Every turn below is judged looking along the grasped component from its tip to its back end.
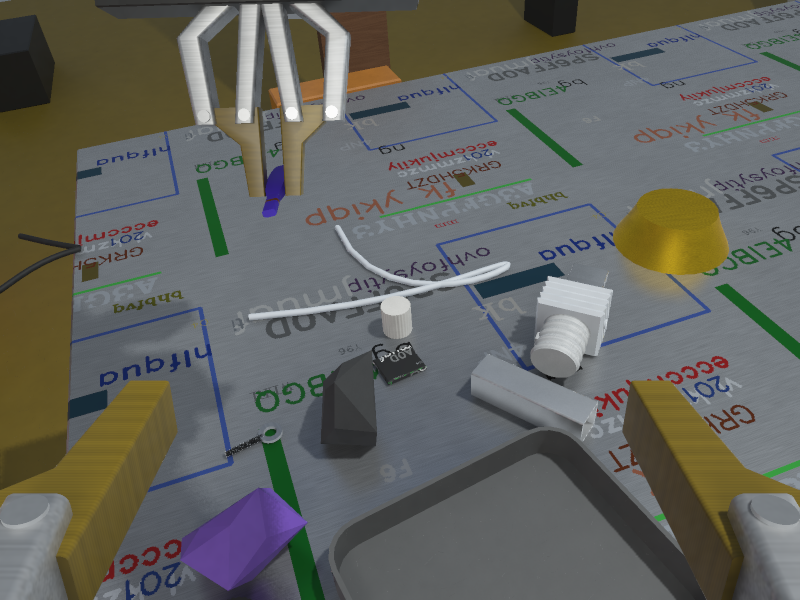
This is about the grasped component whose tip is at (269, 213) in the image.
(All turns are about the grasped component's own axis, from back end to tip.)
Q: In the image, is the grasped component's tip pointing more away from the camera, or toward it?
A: Toward
